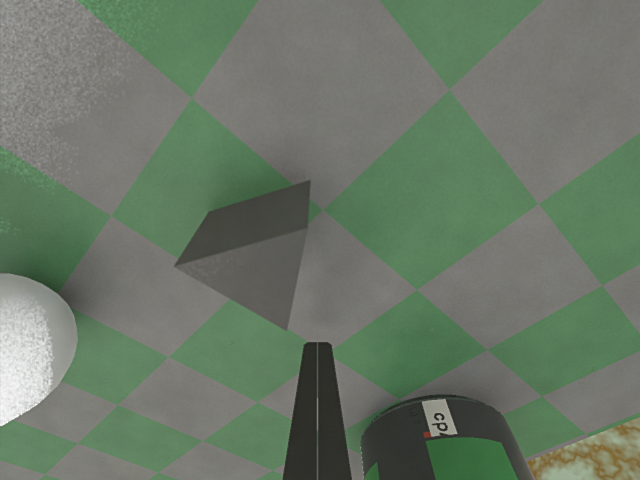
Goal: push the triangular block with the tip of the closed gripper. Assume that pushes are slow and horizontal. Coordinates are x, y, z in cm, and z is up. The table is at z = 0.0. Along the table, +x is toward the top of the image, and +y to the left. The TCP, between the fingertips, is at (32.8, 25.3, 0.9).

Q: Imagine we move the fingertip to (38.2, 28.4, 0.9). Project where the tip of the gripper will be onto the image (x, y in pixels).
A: (209, 222)

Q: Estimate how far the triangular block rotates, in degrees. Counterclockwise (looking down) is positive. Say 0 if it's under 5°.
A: -12

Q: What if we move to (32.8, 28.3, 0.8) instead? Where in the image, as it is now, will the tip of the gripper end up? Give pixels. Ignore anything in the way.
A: (238, 346)

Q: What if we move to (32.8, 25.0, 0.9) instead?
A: (327, 347)
